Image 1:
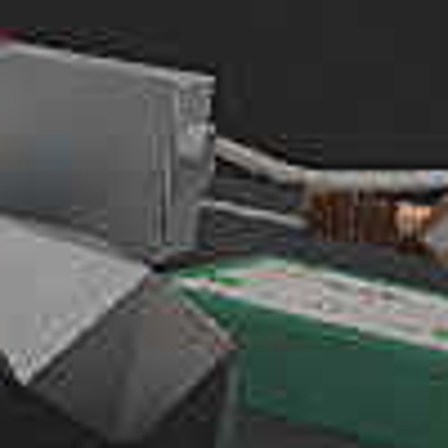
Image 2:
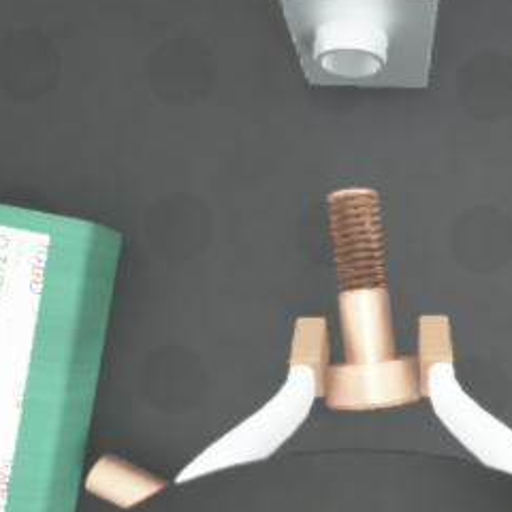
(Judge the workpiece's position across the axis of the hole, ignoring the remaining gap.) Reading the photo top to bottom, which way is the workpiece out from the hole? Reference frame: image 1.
Toward the bottom
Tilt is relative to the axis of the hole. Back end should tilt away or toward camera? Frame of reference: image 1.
toward
